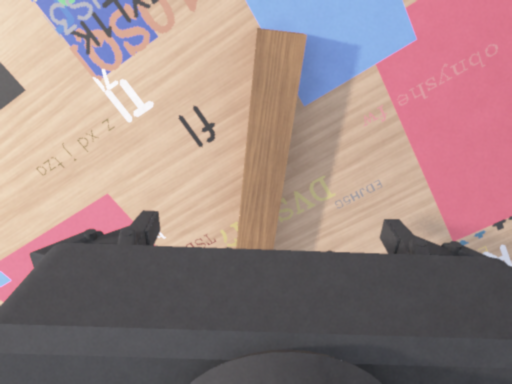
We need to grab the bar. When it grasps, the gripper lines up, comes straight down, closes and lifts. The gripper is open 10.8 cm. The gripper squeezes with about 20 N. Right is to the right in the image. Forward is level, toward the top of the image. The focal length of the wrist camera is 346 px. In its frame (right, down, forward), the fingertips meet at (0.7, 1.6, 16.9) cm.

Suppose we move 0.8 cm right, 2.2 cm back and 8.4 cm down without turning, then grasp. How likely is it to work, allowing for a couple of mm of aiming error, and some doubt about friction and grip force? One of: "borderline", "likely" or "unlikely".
likely
